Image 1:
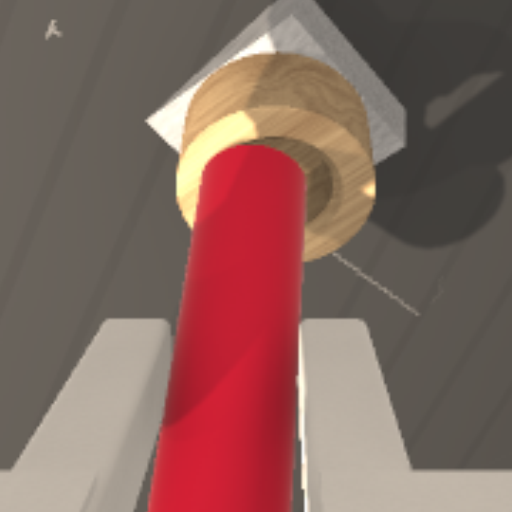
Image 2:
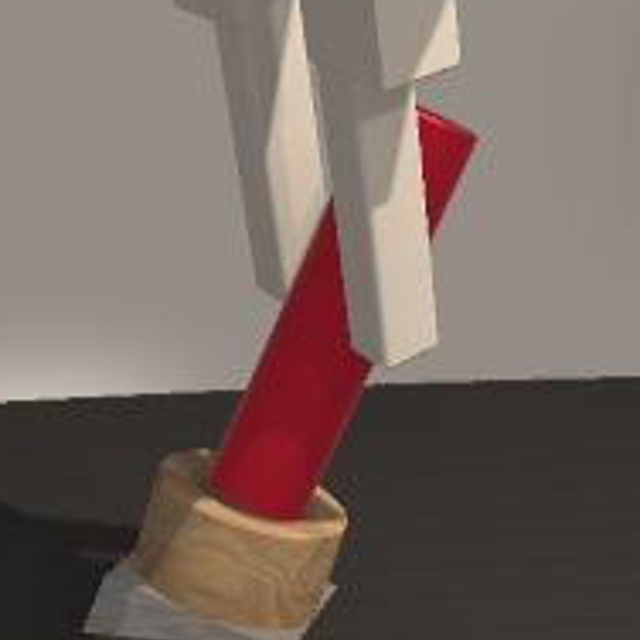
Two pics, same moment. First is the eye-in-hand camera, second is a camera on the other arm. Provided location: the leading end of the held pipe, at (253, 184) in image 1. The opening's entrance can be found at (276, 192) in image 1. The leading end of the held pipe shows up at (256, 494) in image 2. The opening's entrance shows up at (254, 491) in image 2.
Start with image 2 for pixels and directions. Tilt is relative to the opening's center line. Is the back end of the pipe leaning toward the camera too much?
No
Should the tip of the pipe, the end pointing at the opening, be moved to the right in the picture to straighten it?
Yes
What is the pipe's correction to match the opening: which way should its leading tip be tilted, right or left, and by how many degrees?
Right, 7 degrees
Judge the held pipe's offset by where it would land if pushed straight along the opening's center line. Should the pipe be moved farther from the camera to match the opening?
Yes
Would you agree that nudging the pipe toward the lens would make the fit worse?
Yes
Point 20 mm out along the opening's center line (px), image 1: (275, 256)
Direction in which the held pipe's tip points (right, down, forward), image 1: [0.05, -0.72, 0.69]
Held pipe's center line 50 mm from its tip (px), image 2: (354, 277)
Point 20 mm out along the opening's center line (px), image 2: (281, 404)
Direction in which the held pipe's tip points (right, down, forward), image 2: [-0.38, 0.84, 0.39]
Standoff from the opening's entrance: 1 mm
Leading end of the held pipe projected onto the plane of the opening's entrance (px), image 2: (254, 501)
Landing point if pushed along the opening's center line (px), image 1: (253, 180)
